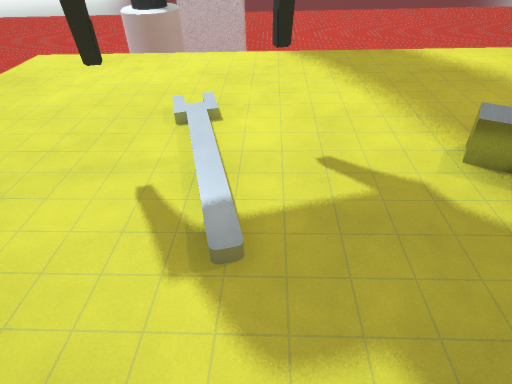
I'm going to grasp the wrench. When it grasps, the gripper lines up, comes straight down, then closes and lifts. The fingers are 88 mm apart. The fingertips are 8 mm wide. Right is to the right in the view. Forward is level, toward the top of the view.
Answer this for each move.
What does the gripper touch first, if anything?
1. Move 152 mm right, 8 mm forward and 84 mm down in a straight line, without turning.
The table
